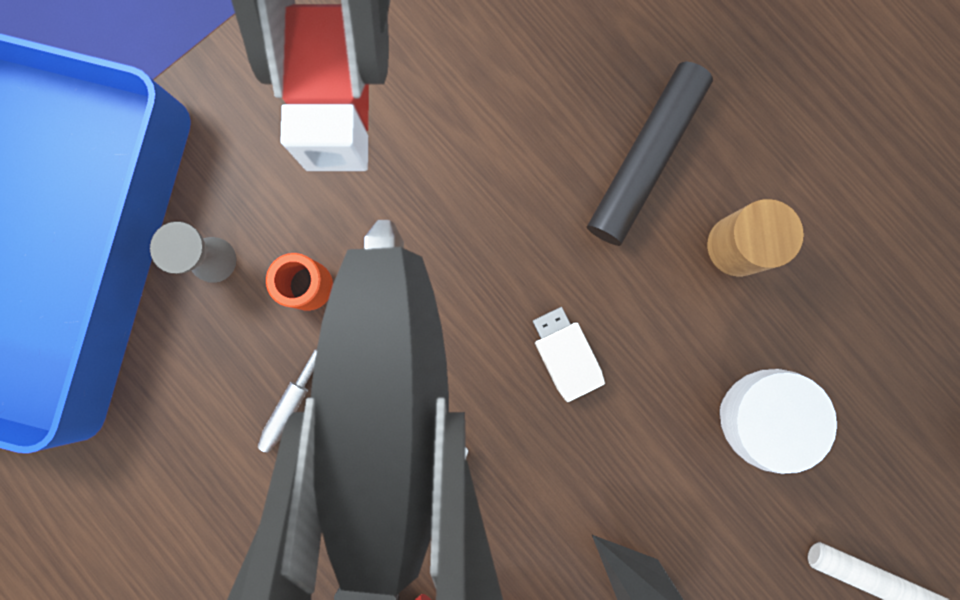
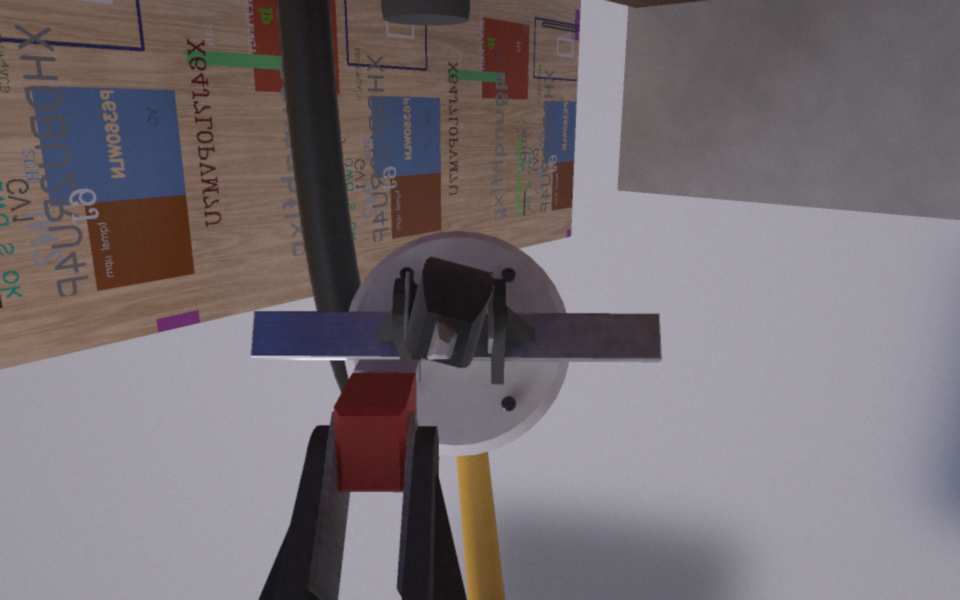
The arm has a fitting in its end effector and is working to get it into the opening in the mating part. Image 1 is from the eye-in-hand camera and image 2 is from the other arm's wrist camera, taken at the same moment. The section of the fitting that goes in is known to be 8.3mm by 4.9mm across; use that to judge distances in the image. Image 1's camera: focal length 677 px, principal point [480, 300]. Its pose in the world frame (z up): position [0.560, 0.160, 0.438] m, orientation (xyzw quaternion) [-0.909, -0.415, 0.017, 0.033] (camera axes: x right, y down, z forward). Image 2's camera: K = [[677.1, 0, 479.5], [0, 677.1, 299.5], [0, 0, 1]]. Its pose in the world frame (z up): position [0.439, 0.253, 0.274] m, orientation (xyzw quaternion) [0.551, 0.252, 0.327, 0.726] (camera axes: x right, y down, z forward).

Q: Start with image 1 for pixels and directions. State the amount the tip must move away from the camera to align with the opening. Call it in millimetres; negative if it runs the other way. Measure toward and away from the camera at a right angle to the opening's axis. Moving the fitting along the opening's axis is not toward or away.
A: -5
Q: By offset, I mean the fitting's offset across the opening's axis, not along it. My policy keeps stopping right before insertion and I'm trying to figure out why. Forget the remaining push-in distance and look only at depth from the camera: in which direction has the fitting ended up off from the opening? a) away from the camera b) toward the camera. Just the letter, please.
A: a
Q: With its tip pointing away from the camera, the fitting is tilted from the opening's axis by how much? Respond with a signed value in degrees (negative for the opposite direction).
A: 0.0
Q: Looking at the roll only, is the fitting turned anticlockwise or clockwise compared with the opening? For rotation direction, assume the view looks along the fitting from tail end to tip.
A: anticlockwise
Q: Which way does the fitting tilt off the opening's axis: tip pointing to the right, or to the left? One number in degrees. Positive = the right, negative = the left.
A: 0.0
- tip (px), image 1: [386, 221]
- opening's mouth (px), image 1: [327, 159]
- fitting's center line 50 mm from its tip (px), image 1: [381, 512]
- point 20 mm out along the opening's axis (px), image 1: [324, 276]
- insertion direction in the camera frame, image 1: [0.00, -1.00, 0.10]
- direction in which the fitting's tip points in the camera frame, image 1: [0.00, -1.00, 0.10]
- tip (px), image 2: [442, 348]
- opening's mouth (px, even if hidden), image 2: [390, 395]
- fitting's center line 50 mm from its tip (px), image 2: [452, 291]
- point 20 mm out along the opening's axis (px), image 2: [402, 360]
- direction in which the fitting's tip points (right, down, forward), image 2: [0.00, 0.24, -0.97]
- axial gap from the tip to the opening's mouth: 9 mm
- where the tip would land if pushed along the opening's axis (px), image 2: [439, 363]
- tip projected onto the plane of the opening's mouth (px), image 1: [387, 170]
